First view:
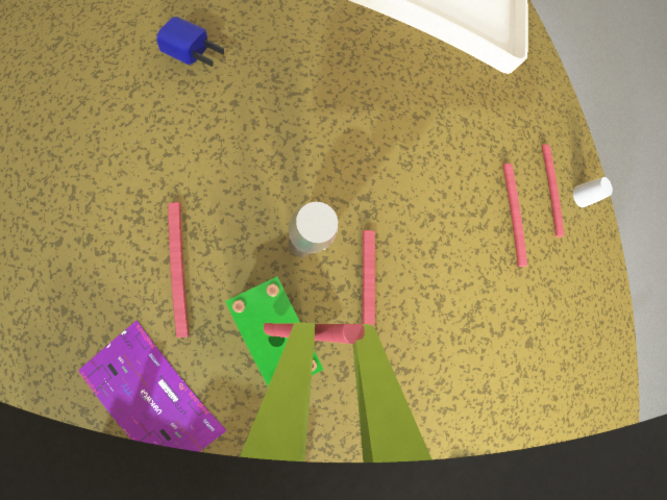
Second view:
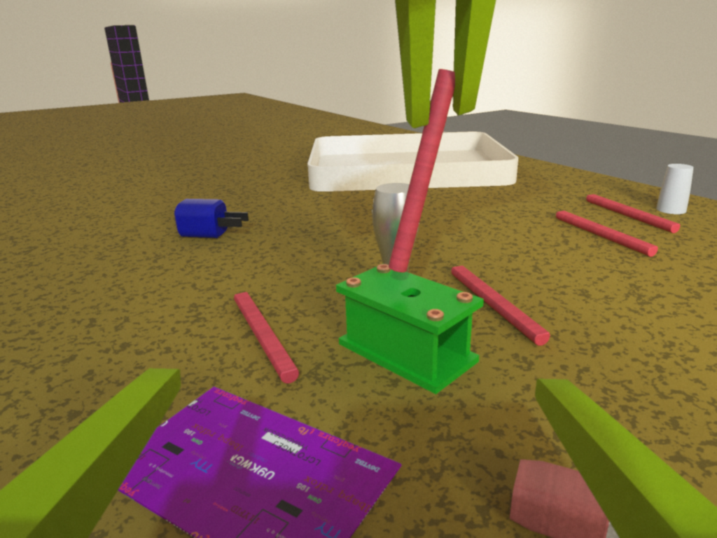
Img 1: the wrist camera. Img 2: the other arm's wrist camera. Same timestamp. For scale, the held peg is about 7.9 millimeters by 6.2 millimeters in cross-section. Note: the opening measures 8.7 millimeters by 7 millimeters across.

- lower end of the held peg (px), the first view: (270, 327)
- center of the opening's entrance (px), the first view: (276, 338)

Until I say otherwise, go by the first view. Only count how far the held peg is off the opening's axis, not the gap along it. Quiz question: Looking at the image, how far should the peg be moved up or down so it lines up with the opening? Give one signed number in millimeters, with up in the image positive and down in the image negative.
-6.2 mm

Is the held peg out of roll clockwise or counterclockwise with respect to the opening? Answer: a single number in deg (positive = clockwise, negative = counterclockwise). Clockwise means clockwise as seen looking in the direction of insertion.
28
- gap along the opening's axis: 8.6 mm
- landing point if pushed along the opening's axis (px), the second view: (397, 287)
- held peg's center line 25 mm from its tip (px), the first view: (288, 328)
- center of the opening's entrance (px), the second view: (410, 292)
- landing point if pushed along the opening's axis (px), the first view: (270, 326)
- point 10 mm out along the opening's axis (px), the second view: (410, 270)

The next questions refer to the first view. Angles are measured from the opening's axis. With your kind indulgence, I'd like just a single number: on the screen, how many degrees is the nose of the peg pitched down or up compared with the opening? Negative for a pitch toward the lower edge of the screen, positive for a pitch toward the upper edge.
-2°
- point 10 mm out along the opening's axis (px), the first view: (277, 340)
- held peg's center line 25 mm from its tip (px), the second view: (412, 212)
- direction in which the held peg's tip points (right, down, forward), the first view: [-0.46, 0.17, 0.87]
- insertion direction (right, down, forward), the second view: [0.03, 0.91, 0.41]

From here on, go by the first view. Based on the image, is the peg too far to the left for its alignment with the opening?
Yes

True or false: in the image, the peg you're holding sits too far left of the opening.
True
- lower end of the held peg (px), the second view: (397, 269)
